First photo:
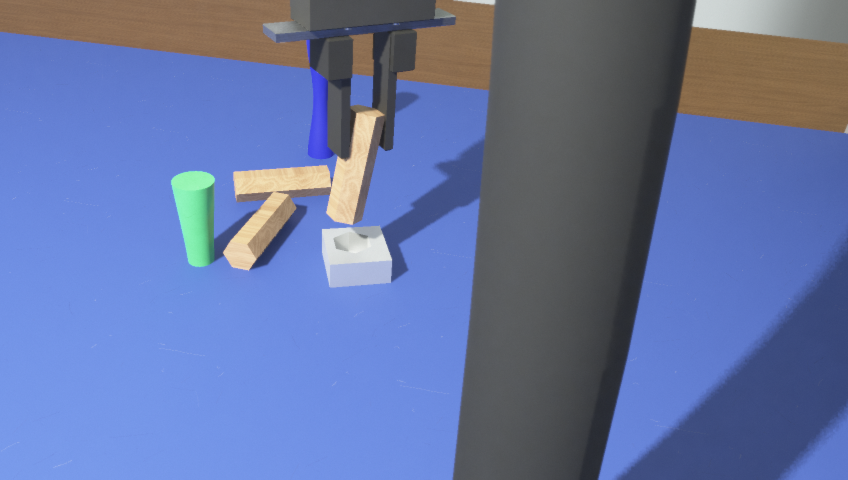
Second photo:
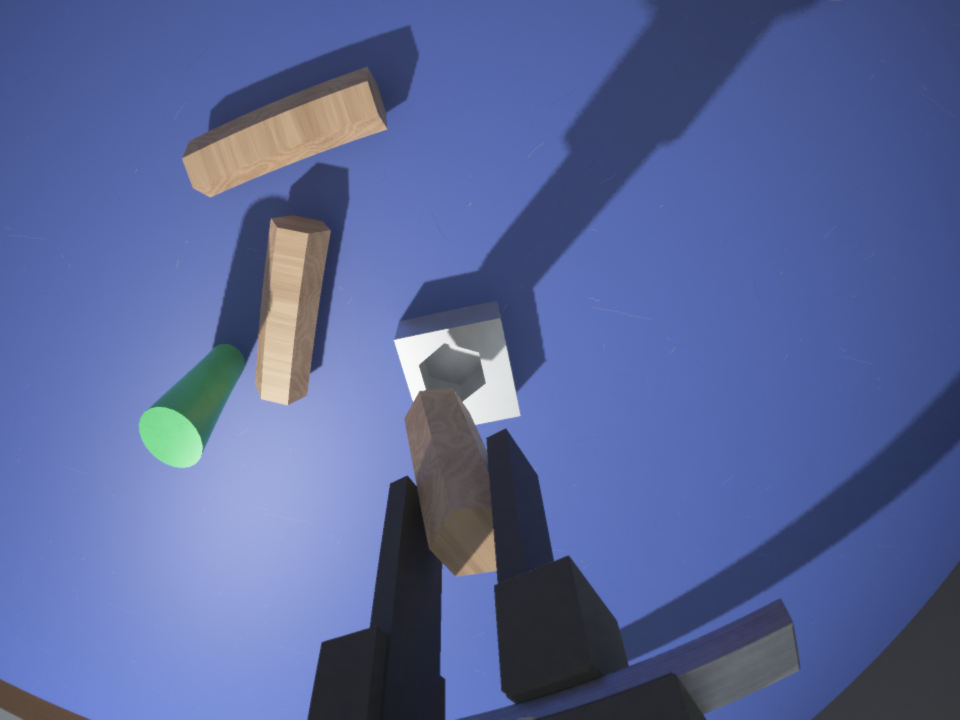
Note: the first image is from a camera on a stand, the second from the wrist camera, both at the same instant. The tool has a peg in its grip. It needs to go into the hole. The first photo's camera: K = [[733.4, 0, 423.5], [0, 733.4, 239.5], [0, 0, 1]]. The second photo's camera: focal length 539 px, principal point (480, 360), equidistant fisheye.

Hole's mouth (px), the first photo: (352, 242)
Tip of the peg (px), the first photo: (344, 216)
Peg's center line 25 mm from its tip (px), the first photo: (351, 184)
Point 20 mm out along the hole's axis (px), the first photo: (352, 219)
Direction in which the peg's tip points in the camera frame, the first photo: [-0.24, 0.89, 0.40]
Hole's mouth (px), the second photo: (452, 374)
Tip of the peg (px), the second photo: (437, 415)
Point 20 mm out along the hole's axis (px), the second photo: (452, 398)
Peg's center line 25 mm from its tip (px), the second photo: (446, 445)
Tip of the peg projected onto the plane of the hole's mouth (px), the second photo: (439, 384)
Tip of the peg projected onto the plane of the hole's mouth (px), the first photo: (343, 245)
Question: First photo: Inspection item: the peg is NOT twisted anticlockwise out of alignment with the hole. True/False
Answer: False
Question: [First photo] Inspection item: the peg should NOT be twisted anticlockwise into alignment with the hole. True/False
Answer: True
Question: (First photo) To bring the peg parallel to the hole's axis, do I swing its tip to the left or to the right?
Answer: Right
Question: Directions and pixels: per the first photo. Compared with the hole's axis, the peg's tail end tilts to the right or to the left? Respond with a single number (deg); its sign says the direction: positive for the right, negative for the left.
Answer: 10
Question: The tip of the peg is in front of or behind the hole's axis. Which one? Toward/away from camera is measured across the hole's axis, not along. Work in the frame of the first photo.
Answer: In front
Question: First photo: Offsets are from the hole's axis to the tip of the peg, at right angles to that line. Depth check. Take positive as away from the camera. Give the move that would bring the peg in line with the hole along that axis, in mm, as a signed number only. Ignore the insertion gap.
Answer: +4.7
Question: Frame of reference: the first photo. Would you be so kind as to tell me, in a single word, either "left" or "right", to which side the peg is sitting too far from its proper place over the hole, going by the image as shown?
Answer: left
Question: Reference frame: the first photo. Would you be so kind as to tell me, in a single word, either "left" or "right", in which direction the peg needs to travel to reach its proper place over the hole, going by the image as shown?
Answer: right
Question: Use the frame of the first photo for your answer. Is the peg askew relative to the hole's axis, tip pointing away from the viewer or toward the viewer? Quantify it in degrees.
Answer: 7° toward
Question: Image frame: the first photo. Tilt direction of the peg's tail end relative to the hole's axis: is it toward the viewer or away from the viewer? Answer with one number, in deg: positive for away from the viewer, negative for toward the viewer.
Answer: 7
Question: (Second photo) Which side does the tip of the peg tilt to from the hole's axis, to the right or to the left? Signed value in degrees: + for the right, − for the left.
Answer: -9
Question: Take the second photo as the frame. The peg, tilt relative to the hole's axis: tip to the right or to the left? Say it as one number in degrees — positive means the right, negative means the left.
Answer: -9
